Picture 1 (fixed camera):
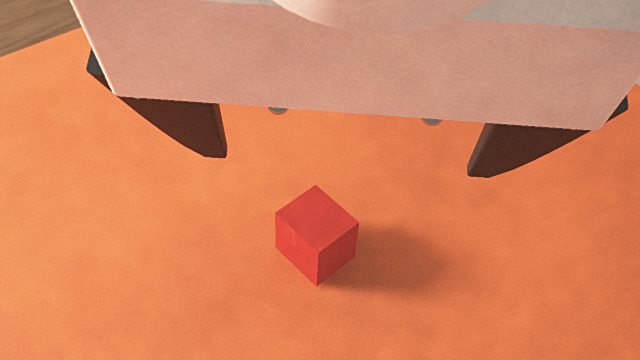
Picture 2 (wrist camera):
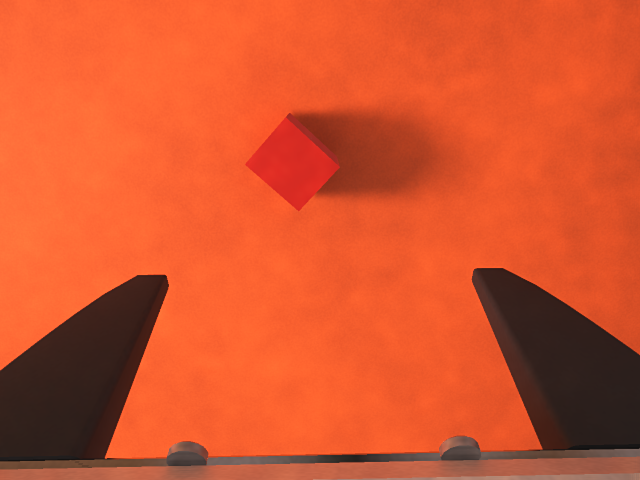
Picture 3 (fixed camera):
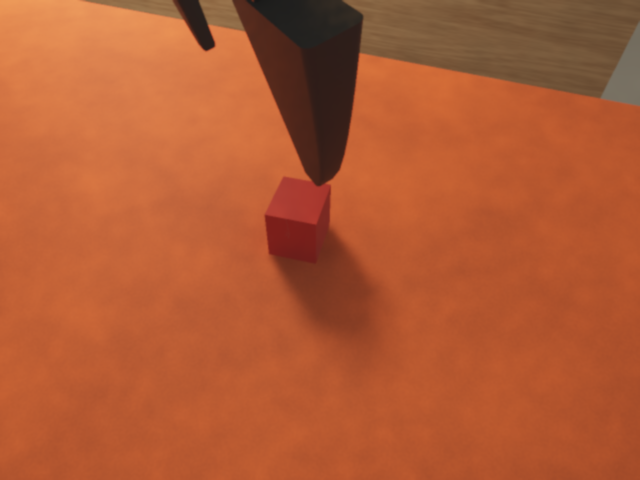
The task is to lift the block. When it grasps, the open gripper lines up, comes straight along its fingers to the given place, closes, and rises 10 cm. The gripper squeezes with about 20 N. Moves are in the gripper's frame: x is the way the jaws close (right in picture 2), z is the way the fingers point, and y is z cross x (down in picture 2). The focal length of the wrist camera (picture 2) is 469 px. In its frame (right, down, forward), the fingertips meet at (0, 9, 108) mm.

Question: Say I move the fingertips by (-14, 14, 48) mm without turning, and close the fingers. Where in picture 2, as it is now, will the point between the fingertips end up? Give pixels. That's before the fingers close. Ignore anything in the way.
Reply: (275, 222)

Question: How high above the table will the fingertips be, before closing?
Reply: 24 mm

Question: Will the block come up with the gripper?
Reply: No
